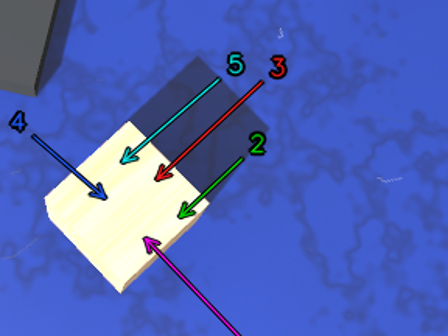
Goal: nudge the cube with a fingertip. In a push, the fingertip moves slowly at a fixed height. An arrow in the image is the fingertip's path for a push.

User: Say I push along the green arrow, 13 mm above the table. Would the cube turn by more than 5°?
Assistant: Yes.
